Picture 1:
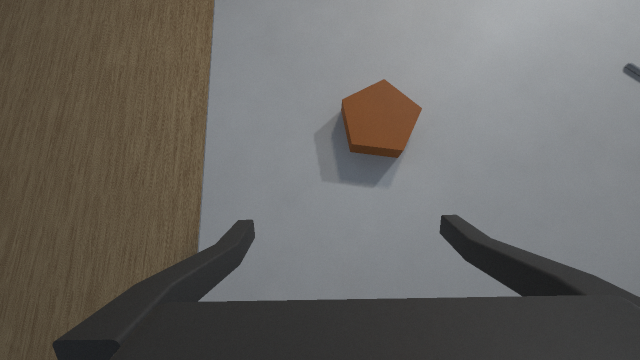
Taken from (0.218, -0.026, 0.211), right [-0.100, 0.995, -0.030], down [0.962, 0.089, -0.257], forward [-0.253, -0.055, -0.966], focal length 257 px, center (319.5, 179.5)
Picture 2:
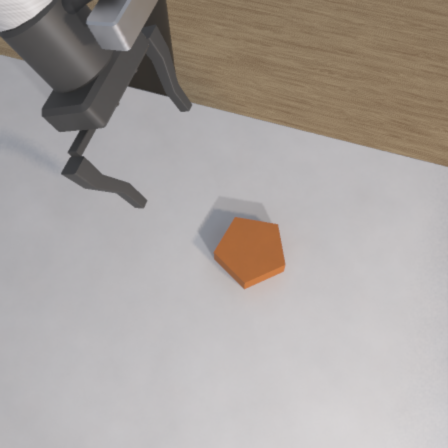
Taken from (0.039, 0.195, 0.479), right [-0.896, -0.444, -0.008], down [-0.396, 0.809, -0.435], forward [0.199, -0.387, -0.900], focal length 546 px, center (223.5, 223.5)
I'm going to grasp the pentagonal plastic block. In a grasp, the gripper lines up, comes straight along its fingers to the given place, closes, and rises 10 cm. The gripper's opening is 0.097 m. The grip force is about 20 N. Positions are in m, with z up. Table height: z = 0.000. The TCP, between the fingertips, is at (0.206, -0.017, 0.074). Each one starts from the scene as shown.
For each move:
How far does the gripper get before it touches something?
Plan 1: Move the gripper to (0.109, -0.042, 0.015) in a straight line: About 0.106 m
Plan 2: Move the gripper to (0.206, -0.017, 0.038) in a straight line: All the way
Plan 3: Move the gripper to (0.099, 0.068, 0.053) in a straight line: All the way
